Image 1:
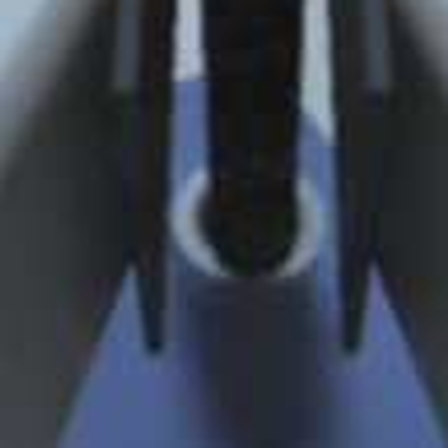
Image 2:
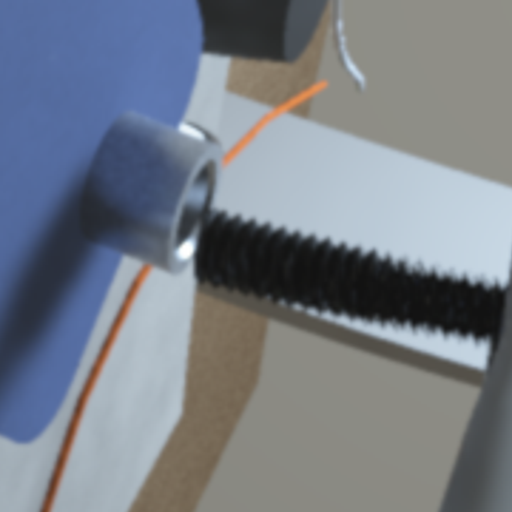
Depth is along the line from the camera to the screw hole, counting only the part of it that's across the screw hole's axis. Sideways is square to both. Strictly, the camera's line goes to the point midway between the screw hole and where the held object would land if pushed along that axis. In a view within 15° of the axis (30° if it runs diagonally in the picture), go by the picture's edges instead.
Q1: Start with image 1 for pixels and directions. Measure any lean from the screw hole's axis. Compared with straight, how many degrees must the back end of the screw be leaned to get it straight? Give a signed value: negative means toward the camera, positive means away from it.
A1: -3°
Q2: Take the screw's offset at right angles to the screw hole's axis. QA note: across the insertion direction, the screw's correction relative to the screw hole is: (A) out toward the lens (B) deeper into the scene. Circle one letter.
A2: B
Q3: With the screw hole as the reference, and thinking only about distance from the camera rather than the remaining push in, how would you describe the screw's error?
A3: Closer to the camera than the target
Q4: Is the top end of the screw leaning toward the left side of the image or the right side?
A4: Left side
